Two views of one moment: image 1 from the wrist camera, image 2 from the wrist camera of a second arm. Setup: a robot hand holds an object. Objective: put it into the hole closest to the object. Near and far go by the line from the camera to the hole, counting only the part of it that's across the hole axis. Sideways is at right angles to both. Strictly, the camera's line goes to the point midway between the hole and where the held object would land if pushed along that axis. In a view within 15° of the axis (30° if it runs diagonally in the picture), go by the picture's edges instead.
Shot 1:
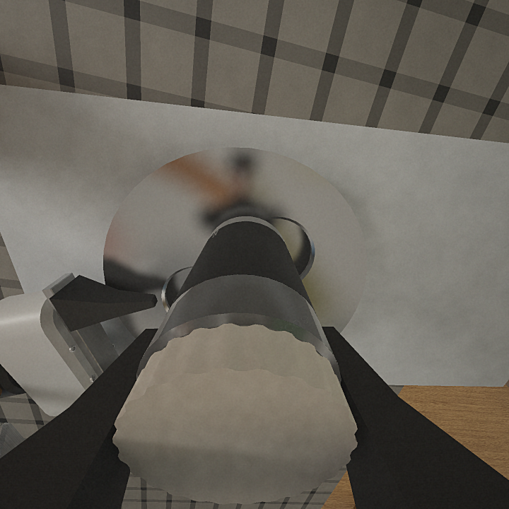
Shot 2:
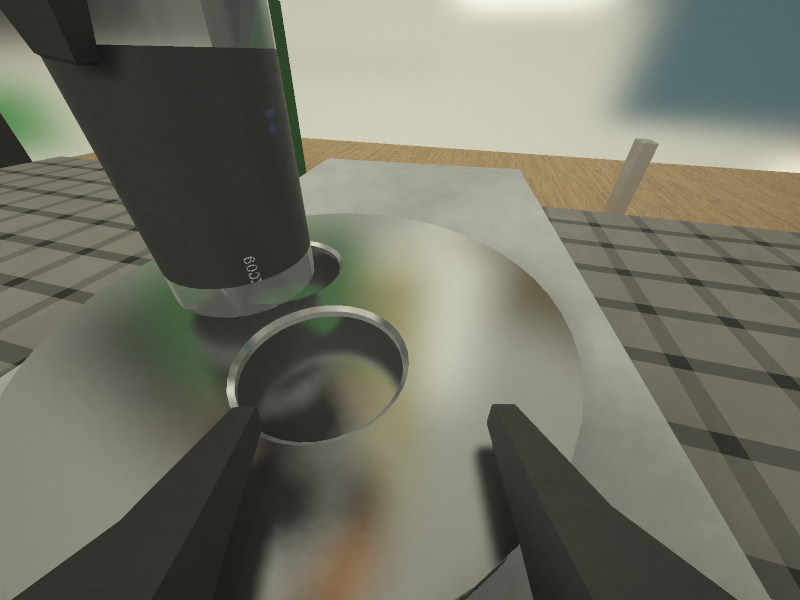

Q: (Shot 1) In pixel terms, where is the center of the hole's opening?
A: (274, 257)
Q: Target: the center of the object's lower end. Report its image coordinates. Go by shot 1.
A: (246, 255)
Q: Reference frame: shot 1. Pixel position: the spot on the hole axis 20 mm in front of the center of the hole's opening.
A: (278, 268)
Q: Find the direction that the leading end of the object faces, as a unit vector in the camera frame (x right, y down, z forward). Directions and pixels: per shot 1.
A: [-0.01, -0.40, 0.92]
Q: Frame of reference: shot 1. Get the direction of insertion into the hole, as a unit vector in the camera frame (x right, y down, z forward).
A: [-0.05, -0.39, 0.92]
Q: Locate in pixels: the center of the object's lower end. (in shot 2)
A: (250, 277)
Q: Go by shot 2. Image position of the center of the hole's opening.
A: (282, 267)
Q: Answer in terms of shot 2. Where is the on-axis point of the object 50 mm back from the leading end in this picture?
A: (213, 169)
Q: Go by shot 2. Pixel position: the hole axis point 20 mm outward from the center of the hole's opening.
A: (274, 234)
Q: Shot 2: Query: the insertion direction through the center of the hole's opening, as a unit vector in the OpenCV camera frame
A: [-0.01, 0.80, 0.60]
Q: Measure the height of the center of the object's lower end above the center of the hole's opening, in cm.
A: 0.80 cm
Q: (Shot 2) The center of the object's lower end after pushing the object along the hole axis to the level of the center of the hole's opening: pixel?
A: (254, 290)
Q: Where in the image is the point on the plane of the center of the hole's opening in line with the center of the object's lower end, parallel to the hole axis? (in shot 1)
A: (246, 251)
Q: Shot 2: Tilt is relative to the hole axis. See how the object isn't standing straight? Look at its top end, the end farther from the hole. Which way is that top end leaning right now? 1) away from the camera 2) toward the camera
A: 2
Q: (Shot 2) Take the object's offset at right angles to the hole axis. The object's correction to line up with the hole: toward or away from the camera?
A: Away
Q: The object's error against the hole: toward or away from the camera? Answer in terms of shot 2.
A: Toward
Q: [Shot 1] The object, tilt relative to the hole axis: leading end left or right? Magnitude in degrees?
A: Right, 1.9 deg
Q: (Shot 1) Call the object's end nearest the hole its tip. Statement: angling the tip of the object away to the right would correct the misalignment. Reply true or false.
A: false
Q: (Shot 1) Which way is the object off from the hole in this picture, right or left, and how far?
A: Left, 21.7 mm
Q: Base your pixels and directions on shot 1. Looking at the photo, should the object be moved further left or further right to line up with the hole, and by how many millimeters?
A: Further right, 21.7 mm
